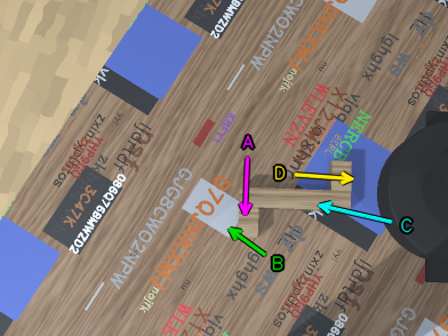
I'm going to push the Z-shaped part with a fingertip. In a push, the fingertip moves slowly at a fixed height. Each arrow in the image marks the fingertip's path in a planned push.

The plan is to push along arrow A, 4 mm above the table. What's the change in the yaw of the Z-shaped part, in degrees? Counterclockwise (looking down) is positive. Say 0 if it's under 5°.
25
